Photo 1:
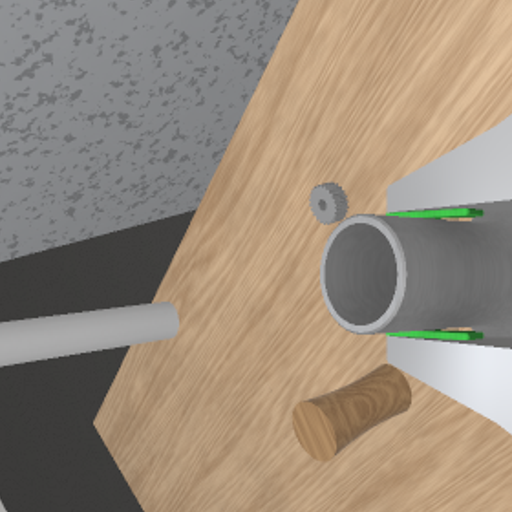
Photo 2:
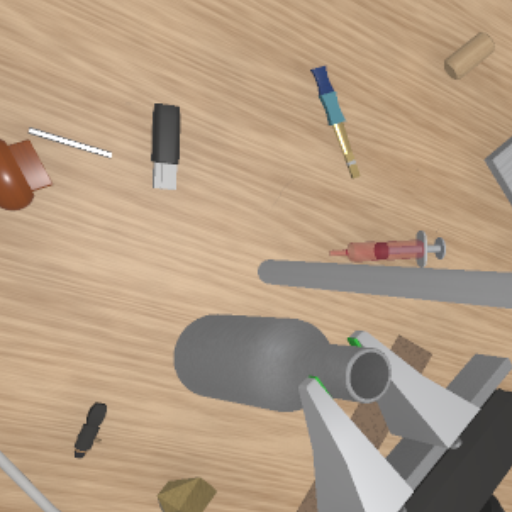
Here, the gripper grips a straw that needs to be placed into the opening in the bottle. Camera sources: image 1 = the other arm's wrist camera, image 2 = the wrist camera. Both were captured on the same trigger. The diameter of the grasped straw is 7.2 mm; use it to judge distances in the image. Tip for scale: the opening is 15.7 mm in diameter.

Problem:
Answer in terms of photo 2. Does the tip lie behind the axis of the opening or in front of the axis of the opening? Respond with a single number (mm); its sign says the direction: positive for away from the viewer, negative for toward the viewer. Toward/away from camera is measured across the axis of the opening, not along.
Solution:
-40.2
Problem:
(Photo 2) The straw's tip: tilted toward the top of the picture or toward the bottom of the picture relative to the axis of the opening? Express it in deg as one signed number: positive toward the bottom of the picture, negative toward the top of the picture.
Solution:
-2.9
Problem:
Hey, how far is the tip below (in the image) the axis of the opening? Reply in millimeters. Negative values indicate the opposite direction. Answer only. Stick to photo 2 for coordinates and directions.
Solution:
-30.0
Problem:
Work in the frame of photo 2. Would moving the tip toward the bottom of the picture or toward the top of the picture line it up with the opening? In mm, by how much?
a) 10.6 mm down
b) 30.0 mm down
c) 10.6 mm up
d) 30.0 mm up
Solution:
b
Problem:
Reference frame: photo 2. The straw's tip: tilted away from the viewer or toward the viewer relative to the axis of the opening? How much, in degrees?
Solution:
Away, 4.2°
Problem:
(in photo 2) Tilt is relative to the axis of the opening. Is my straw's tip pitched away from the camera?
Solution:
Yes.
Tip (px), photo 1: (168,319)
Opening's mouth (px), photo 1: (359,274)
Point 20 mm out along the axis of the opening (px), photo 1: (254,274)
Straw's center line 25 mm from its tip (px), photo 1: (39,338)
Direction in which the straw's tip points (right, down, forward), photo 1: [0.69, -0.09, 0.72]
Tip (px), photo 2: (269,271)
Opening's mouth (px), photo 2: (369,375)
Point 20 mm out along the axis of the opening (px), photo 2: (408,380)
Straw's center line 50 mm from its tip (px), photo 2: (363,279)
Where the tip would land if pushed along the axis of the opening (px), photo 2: (265,271)
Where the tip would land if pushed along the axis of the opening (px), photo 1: (178,319)
